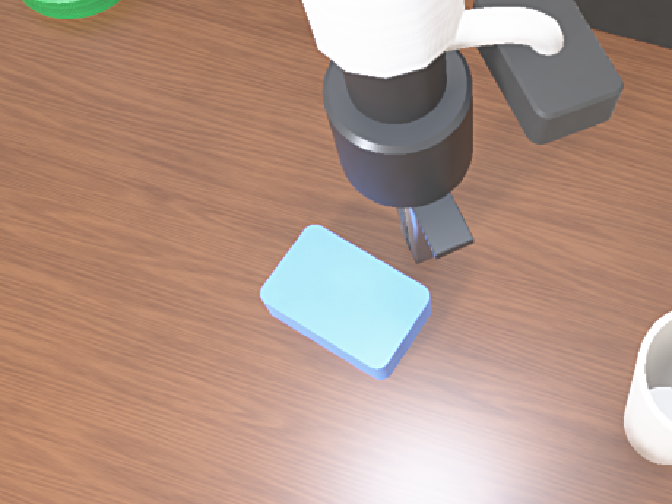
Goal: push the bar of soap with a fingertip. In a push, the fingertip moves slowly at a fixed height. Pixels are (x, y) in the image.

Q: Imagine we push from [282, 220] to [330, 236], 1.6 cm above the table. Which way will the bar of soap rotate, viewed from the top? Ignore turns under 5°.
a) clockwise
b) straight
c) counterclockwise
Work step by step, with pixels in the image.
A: In the image, it goes mostly right.
The center of mass is at [347, 301].
The push's line passes above the center of mass.
Pushing right, above the center of mass, turns it clockwise.
Answer: a
